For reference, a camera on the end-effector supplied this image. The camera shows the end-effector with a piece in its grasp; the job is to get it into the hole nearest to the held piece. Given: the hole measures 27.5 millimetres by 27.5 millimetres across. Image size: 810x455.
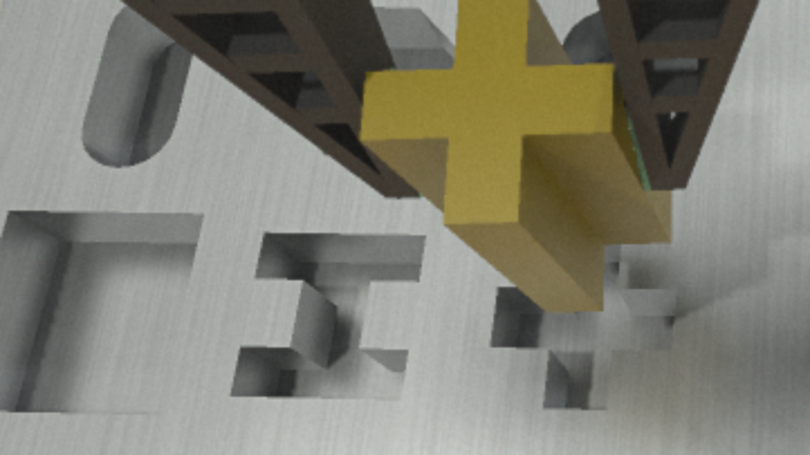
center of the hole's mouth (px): (583, 318)
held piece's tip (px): (578, 219)
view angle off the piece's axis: 18.6 degrees
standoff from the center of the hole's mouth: 24.8 mm
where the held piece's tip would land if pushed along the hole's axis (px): (609, 273)
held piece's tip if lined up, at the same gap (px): (548, 269)
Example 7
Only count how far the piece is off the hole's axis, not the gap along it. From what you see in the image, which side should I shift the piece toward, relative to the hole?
The left
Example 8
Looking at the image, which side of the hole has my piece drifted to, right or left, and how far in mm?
Right, 3.5 mm
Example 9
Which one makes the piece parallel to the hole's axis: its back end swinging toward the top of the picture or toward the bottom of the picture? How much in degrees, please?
5.1 degrees up
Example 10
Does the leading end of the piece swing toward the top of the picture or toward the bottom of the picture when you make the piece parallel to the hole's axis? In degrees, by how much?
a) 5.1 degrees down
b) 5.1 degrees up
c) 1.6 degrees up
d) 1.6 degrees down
a
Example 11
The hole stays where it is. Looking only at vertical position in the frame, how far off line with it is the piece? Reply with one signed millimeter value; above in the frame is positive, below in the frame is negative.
+7.0 mm
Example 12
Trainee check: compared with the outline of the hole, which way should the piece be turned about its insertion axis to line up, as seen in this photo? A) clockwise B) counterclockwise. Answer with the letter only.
A
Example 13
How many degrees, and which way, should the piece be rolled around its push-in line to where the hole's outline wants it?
2.8° clockwise.
